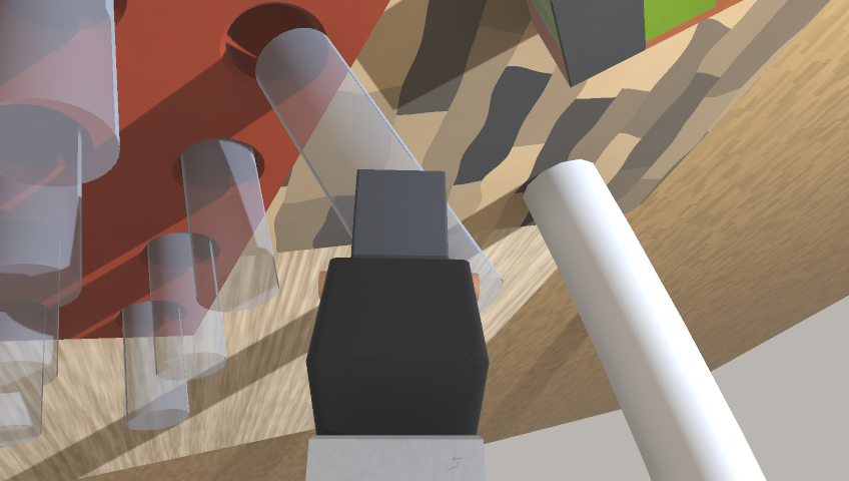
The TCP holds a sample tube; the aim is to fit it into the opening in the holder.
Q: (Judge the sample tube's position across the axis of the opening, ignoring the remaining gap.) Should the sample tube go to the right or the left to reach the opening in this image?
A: The left
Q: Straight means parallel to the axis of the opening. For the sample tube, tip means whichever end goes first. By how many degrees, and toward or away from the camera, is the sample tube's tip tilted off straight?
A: 2 degrees, toward the camera.
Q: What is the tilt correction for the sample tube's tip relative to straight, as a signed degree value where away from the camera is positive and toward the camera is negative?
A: +2°
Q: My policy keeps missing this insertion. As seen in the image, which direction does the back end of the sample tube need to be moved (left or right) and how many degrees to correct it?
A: Left, 14 degrees
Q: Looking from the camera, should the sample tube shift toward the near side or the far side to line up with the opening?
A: Near side
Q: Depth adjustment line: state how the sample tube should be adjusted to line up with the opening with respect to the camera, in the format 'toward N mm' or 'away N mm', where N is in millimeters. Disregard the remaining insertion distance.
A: toward 3.5 mm
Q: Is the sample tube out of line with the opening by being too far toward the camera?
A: No
